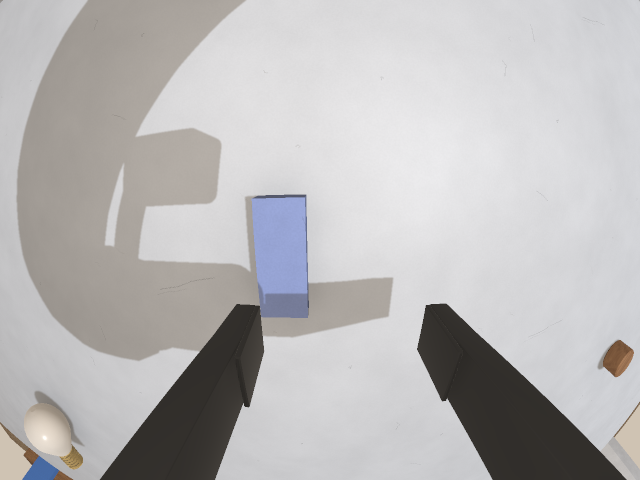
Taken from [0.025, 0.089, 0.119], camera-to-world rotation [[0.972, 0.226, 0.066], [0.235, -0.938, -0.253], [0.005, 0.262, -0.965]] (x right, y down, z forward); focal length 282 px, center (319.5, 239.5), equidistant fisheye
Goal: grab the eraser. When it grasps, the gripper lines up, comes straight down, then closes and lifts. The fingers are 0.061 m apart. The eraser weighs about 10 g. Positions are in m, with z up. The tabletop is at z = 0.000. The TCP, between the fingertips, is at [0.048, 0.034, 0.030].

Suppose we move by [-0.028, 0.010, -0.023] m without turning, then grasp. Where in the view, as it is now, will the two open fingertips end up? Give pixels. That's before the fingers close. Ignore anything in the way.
[214, 266] and [353, 269]

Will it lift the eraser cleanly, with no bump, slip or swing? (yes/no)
yes

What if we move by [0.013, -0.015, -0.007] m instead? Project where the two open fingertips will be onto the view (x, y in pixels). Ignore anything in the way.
[289, 354] and [428, 350]

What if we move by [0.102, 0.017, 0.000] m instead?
[502, 330] and [580, 315]
